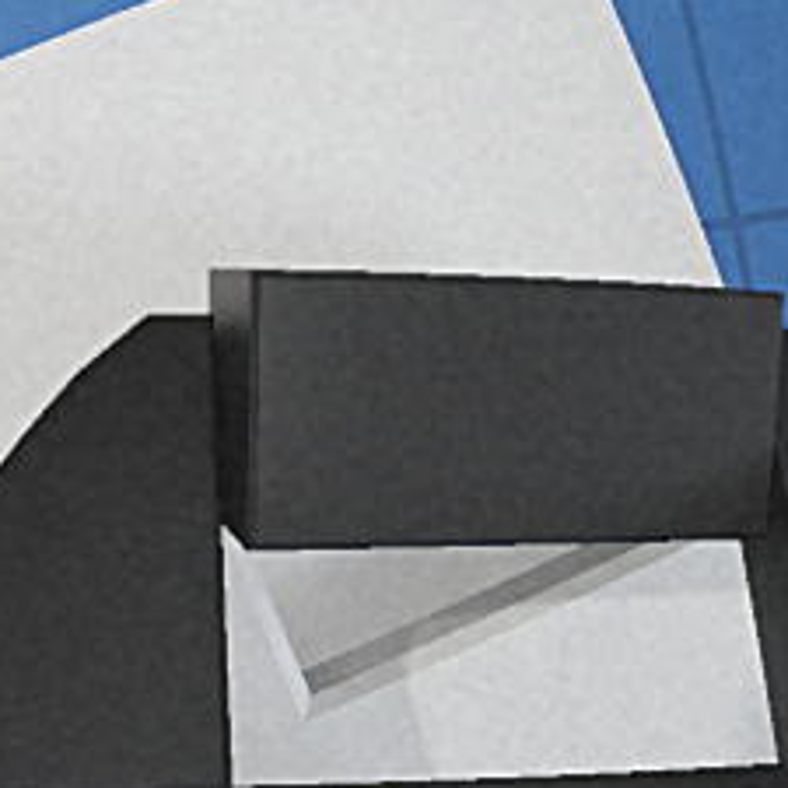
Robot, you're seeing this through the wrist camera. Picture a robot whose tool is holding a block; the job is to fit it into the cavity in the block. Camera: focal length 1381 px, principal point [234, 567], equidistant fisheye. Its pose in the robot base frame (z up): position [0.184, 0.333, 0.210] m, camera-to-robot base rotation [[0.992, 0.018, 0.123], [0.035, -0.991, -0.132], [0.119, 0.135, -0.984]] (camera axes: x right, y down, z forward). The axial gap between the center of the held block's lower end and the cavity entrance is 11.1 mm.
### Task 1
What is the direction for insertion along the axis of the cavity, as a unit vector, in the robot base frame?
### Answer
[0.00, 0.00, -1.00]

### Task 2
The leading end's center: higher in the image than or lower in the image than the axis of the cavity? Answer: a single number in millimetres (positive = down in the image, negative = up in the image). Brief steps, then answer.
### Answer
Leading end at [450, 387], cavity at [482, 505]
Gap along the axis ≈ 11.1 mm
Pushed straight in, it lands at [420, 386]
Its miss has a component of 105.7 px up in the image
Scale that way ≈ 9.96 px/mm
Offset = 105.7 / 9.96 = 10.6 mm
=> -10.6

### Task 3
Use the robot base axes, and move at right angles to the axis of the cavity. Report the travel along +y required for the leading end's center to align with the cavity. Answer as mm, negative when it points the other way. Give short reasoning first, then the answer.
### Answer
Move down in the image ≈ 10.6 mm, along [-0.14, -0.99, 0.00]
Move farther from the camera ≈ 8.6 mm, along [0.99, -0.14, 0.00]
y: 10.6 × -0.99 + 8.6 × -0.14 = -11.7 mm
=> -11.7

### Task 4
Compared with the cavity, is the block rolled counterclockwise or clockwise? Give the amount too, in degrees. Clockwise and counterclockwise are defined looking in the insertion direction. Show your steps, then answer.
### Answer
Across its leading end, its midline runs from [446, 494] to [453, 279]
Matched to the cavity, that would run from [485, 485] to [413, 287]
So it's rolled about 23° clockwise
=> clockwise, 23°

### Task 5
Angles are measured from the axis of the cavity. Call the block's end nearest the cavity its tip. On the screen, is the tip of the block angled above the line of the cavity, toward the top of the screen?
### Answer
Yes

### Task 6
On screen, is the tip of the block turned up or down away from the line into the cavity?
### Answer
up

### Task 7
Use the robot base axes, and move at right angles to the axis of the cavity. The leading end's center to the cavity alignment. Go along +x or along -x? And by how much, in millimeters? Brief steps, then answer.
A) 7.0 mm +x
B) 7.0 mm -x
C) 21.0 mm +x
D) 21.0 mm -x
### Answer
Move down in the image ≈ 10.6 mm, along [-0.14, -0.99, 0.00]
Move farther from the camera ≈ 8.6 mm, along [0.99, -0.14, 0.00]
x: 10.6 × -0.14 + 8.6 × 0.99 = 7.0 mm
=> A

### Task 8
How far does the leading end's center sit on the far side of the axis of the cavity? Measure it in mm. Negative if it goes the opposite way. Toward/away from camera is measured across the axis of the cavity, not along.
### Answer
-8.6

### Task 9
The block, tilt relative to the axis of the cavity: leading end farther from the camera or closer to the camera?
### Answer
closer

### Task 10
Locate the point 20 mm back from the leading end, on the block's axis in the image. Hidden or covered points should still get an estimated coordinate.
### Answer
[533, 413]

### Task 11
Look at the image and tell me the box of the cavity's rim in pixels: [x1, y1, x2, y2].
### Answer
[227, 318, 711, 700]

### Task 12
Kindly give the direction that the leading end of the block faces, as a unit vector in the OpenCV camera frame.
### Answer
[-0.18, -0.22, 0.96]

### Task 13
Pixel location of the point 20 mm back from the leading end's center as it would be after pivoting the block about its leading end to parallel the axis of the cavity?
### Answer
[520, 390]
